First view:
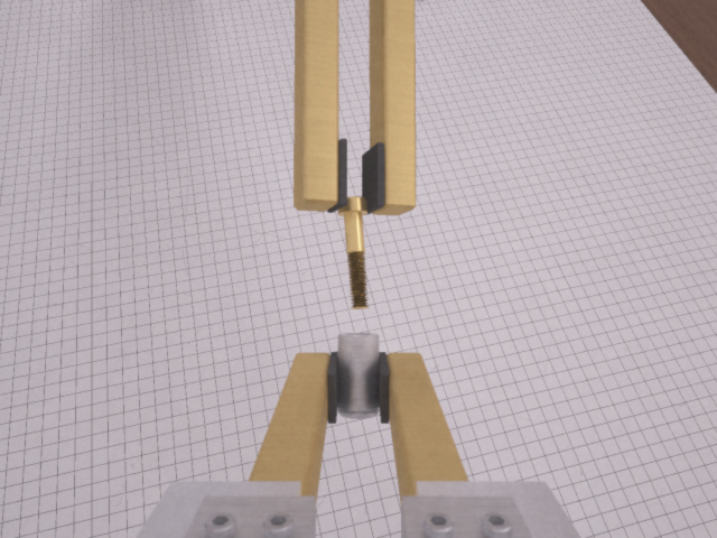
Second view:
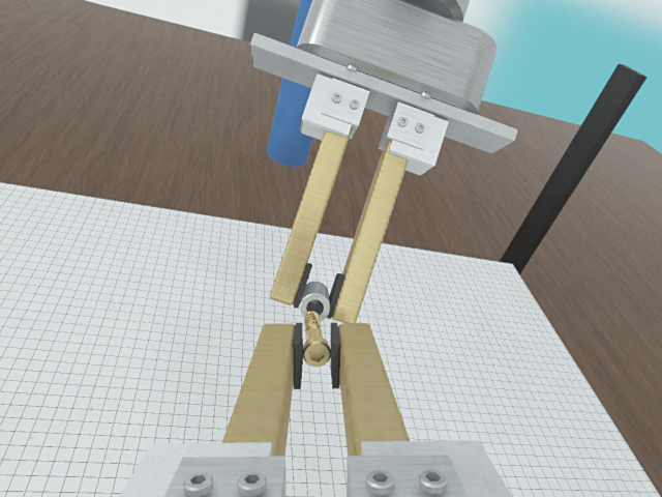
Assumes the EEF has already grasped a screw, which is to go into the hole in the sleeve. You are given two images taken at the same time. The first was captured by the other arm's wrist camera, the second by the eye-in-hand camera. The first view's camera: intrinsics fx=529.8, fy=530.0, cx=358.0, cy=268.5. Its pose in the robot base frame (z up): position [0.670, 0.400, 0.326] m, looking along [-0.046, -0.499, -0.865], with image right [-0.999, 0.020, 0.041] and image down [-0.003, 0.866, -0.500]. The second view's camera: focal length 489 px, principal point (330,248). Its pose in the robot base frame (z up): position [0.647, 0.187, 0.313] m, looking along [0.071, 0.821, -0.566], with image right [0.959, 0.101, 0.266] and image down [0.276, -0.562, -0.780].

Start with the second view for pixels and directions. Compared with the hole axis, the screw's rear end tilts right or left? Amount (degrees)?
3° right

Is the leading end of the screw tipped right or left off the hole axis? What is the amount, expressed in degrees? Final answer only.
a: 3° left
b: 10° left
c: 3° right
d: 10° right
a

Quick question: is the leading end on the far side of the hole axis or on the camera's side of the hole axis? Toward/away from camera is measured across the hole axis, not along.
Far side

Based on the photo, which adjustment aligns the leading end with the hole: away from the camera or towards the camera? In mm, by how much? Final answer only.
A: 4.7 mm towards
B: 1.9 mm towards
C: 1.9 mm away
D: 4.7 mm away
B

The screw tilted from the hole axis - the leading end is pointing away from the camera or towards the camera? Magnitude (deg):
4° towards

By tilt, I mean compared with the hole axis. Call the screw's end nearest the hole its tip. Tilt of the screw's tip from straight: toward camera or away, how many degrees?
Toward, 4°
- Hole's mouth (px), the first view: (358,333)
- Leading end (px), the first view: (360,308)
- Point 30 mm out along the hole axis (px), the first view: (358,234)
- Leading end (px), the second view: (311,317)
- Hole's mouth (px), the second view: (315,308)
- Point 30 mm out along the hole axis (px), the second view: (314,331)
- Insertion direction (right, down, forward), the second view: [-0.03, -0.16, 0.99]
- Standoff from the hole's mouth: 7.5 mm
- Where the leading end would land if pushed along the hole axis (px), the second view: (312,312)
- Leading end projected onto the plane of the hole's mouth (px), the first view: (360,333)

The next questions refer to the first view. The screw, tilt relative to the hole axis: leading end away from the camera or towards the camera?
Towards
